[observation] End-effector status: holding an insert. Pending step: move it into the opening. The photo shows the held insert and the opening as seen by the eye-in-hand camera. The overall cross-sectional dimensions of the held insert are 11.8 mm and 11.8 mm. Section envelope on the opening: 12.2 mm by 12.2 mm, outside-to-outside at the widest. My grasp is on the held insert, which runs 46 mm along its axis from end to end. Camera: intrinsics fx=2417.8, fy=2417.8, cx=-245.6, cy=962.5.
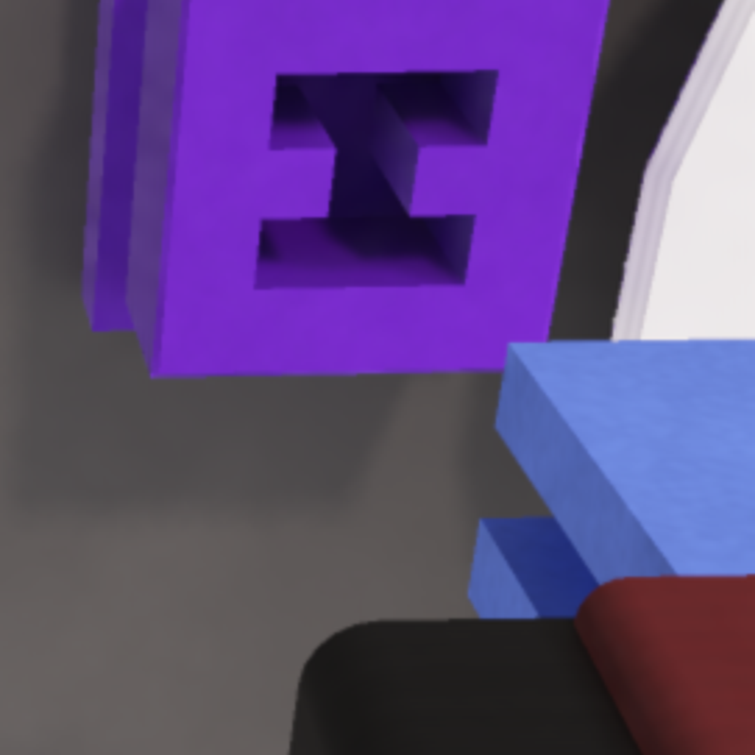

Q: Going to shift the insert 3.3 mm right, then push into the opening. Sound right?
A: Not yet. That move goes the wrong way. Swing the insert's tail end 2 degrees down in the image, pivoting on its tip. Shift the insert 3.3 mm left. Then slide it straight in.
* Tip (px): (617, 463)
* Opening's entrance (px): (373, 182)
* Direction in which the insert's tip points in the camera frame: [0.00, -0.57, 0.82]
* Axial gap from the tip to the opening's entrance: 36.9 mm
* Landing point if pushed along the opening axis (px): (430, 182)
